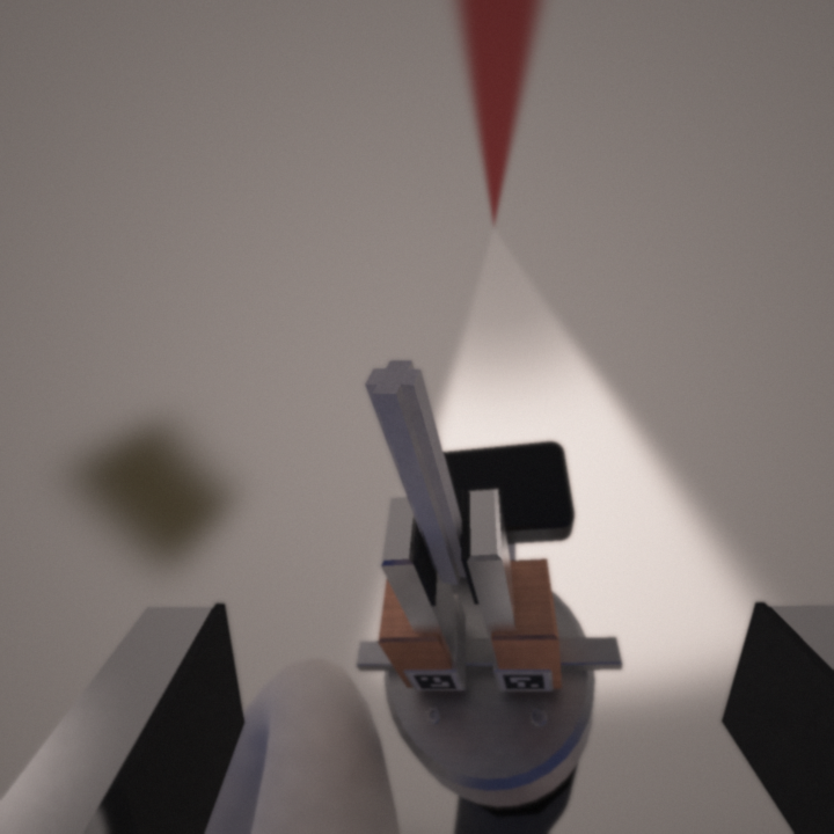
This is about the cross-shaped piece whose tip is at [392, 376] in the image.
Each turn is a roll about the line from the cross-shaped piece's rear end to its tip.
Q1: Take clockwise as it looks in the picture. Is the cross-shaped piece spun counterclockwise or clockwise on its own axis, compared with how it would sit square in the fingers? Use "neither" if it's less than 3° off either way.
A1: Clockwise

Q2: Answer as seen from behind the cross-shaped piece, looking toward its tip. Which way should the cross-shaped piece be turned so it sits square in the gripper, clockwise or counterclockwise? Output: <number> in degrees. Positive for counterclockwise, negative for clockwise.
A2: -12
